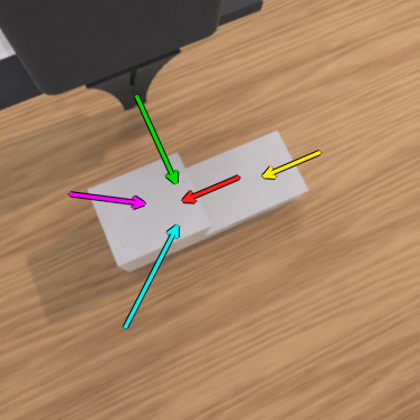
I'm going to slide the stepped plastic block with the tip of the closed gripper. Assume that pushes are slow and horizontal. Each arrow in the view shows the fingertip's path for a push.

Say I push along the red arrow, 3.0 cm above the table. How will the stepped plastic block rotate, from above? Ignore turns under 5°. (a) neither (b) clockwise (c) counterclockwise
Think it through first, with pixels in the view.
The push goes from (238, 177) to (184, 200).
In the view, it goes mostly left.
The center of mass is at (182, 206). Projected to the push's height, it's at (184, 200).
The push's line passes through the center of mass.
Pushing left, through the center of mass, slides it with almost no turn.
Answer: a
